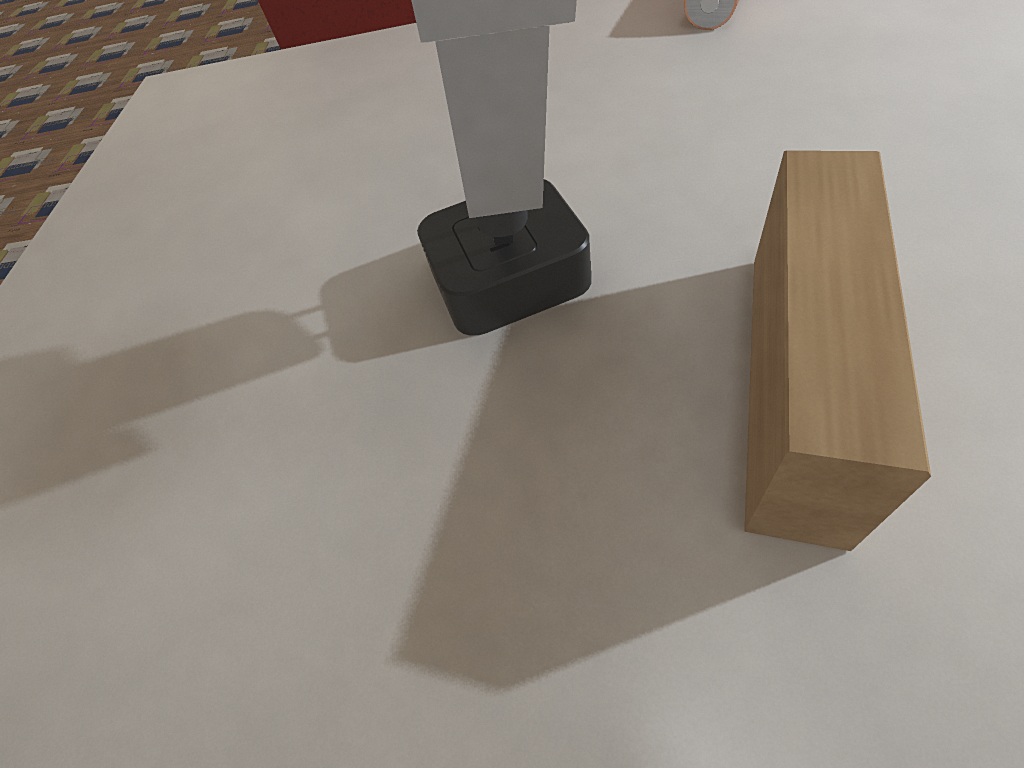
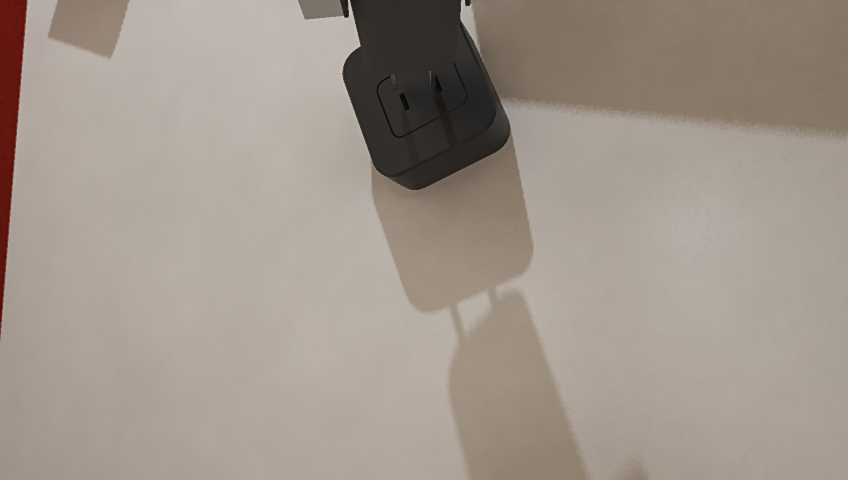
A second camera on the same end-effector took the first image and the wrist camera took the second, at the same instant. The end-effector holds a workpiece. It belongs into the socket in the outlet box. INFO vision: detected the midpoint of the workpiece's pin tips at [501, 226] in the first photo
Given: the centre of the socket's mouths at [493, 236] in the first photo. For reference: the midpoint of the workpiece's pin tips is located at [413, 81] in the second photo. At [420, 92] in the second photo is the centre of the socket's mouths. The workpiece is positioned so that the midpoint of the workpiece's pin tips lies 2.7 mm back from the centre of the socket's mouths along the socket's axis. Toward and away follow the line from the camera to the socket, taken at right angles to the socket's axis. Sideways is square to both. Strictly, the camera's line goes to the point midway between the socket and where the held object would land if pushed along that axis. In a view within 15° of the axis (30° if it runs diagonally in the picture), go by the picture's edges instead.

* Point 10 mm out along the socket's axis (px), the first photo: [487, 212]
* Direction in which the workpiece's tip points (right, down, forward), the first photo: [0.03, 0.26, 0.96]
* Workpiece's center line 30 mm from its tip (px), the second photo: [408, 24]
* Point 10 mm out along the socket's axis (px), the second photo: [408, 80]
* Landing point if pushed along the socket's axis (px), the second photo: [416, 84]
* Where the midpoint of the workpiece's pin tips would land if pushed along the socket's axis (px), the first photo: [502, 232]
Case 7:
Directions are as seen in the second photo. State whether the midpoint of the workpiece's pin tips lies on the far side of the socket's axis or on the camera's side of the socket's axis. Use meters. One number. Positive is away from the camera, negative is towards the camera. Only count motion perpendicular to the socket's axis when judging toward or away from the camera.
+0.003
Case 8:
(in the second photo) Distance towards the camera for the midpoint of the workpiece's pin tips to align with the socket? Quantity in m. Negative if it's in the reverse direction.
+0.003
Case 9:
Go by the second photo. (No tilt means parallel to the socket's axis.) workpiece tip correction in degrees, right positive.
19
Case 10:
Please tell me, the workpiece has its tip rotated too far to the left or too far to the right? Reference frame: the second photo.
Too far to the left.
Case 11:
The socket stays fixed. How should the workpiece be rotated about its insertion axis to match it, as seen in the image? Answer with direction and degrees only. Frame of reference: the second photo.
counterclockwise 15 degrees
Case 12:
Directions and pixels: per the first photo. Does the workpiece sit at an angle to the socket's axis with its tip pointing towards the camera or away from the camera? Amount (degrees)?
Away, 21°
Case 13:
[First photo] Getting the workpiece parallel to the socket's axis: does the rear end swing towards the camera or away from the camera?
Away
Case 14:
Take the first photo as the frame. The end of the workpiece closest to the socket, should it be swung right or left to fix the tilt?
It should be swung right.
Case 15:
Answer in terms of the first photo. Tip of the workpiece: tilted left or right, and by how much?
Left by 3°
